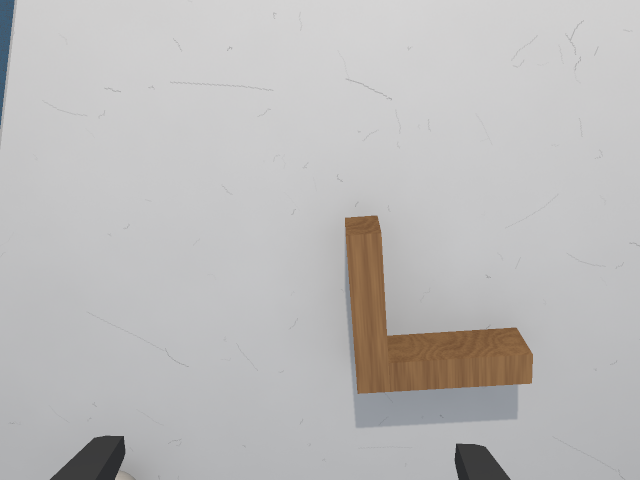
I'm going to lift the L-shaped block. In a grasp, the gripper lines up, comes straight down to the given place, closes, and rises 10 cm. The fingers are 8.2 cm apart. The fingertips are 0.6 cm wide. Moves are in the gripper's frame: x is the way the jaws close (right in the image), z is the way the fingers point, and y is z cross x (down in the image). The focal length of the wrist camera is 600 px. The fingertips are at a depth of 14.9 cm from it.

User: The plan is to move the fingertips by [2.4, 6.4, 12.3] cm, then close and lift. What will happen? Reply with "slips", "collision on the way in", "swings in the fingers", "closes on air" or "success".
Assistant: closes on air
